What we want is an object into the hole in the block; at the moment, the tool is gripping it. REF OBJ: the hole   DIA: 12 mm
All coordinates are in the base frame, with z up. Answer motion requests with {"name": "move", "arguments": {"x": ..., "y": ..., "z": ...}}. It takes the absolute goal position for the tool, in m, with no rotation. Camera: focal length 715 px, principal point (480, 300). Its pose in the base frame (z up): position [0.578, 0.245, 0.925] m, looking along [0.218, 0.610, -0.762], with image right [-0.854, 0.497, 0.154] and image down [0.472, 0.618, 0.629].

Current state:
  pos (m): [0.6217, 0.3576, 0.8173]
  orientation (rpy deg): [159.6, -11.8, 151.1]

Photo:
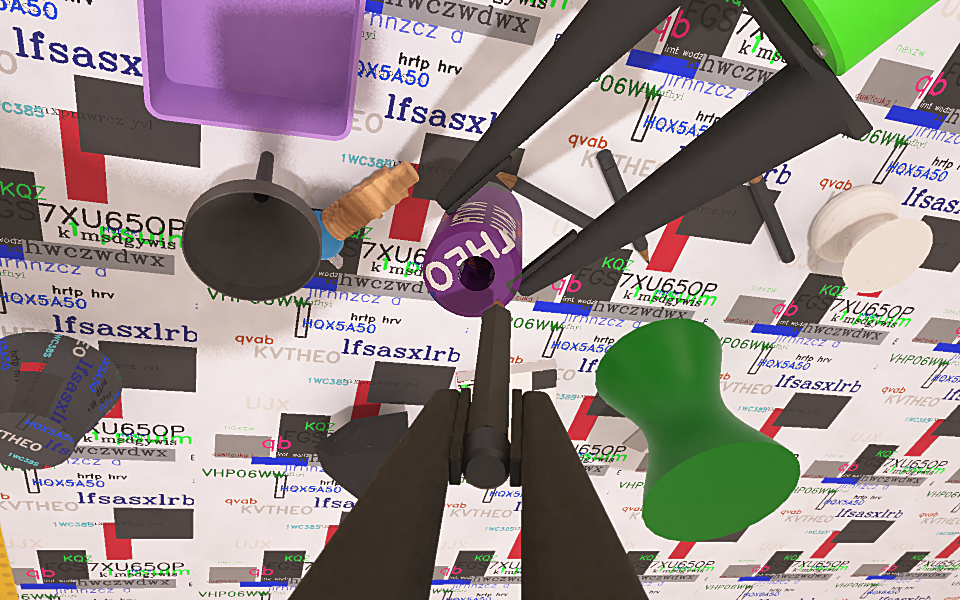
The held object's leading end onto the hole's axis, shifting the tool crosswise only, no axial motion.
{"name": "move", "arguments": {"x": 0.6251, "y": 0.3495, "z": 0.8138}}
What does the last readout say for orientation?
[159.6, -11.8, 151.1]
